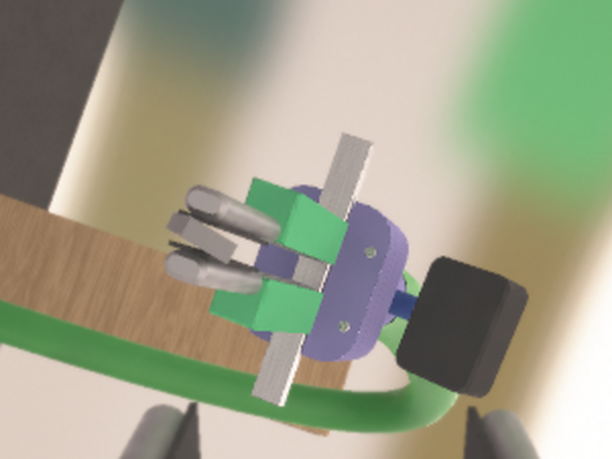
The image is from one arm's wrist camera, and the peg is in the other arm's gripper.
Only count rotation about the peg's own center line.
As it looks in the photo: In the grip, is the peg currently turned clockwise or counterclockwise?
clockwise
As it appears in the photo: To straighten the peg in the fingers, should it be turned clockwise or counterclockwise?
counterclockwise
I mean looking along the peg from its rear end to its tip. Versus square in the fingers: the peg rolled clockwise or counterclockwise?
counterclockwise
